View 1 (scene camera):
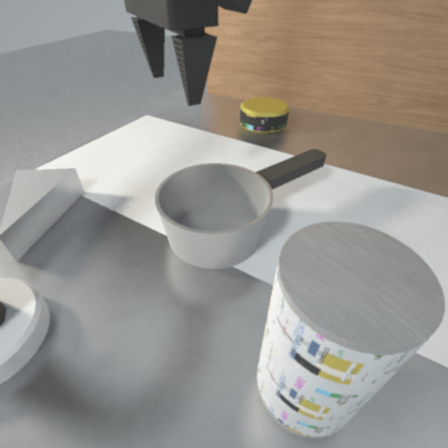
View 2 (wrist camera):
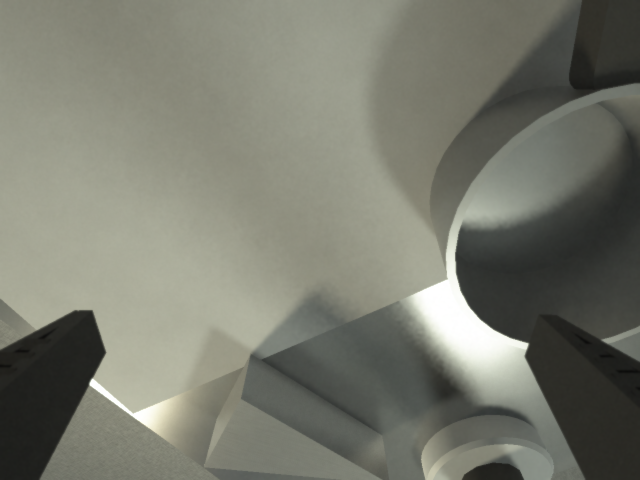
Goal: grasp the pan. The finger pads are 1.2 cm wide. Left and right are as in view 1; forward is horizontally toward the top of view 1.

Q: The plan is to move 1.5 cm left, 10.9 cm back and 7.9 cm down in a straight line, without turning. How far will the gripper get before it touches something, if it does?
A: About 11.2 cm
